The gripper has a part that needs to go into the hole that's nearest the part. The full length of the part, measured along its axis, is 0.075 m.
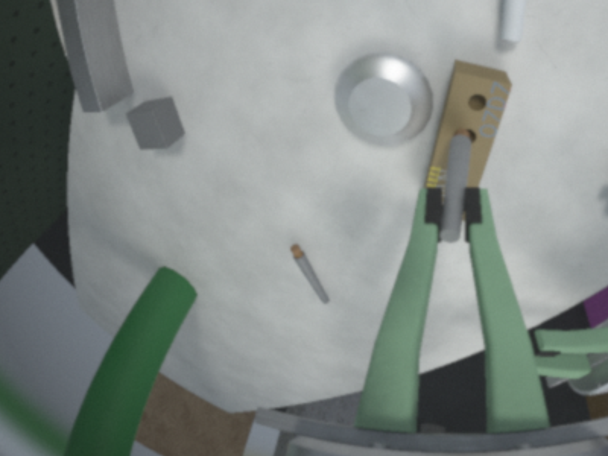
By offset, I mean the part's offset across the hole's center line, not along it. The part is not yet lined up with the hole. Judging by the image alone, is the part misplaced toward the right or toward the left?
Toward the left
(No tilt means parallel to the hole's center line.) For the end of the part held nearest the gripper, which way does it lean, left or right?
left
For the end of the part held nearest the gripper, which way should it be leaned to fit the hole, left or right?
right
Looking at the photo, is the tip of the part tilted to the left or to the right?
To the right.
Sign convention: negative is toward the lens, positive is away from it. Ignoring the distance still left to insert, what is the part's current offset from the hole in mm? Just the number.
-1.8
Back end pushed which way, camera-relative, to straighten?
Toward the camera.
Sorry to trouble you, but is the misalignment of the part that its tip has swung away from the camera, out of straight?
No
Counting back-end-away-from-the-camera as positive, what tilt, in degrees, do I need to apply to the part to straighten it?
-3 degrees
